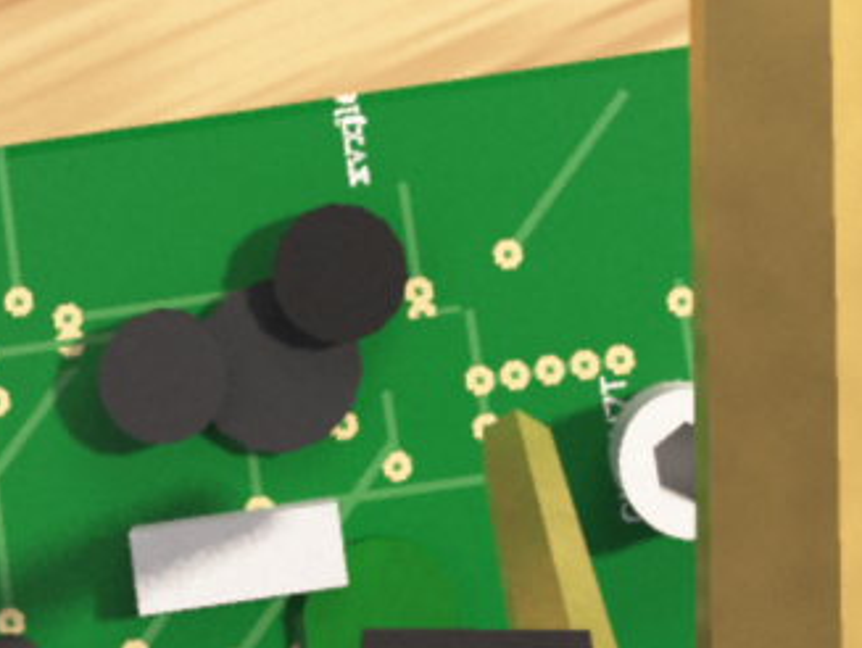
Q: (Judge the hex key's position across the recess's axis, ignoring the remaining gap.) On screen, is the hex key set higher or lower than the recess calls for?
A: higher
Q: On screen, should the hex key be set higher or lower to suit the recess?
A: lower
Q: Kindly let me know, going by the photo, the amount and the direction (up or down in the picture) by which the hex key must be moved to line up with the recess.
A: Down, 1.6 mm
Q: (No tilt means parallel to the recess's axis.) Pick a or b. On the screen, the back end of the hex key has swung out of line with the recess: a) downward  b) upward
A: a
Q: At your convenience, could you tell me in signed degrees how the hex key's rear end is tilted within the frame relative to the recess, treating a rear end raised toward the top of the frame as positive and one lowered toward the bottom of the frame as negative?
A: -5°
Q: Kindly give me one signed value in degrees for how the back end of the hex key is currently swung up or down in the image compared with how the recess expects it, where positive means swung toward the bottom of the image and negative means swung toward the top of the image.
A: +5°
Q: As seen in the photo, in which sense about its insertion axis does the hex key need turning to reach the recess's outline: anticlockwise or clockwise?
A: anticlockwise
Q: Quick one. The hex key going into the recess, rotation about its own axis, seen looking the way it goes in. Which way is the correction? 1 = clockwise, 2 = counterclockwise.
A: 2
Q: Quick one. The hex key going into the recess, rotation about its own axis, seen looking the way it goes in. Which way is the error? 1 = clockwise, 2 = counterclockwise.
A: 1
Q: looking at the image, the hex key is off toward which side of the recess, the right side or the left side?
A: the left side
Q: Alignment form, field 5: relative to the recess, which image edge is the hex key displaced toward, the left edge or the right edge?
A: Left edge
